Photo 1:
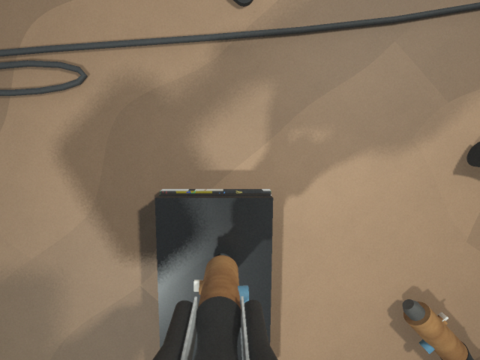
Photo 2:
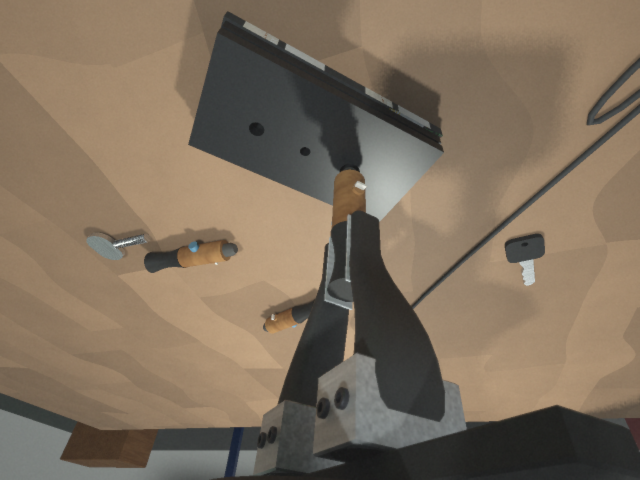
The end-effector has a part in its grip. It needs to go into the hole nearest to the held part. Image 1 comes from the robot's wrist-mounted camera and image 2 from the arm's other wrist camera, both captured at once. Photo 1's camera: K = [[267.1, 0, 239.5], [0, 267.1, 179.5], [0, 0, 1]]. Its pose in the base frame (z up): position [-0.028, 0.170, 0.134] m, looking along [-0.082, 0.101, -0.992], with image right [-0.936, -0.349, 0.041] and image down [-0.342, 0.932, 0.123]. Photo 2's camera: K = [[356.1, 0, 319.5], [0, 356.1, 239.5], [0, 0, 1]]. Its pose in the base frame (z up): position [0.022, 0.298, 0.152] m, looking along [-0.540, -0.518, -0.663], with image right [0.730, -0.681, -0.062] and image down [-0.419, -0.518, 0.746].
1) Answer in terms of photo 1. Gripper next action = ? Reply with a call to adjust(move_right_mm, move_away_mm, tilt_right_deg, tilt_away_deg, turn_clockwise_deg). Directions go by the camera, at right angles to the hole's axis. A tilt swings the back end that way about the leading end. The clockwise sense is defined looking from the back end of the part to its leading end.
adjust(0.0, 0.0, 0, 0, 0)

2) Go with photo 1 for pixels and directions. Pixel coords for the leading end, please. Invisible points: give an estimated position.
[222, 263]

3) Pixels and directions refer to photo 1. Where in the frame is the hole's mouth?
[222, 263]

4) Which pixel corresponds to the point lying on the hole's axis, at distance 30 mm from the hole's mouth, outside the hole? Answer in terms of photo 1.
[220, 301]

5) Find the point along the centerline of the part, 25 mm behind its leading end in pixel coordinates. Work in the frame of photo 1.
[220, 294]

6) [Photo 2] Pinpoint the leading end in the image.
[349, 172]

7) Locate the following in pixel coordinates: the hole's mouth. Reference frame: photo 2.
[349, 172]

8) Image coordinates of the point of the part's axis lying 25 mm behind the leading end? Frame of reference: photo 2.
[349, 209]

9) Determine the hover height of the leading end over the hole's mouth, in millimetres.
0

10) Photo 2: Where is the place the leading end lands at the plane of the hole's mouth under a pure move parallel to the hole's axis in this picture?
[349, 172]

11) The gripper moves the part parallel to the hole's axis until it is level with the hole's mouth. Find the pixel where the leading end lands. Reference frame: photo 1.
[222, 263]

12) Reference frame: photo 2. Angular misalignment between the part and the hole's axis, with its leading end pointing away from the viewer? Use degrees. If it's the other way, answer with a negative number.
0
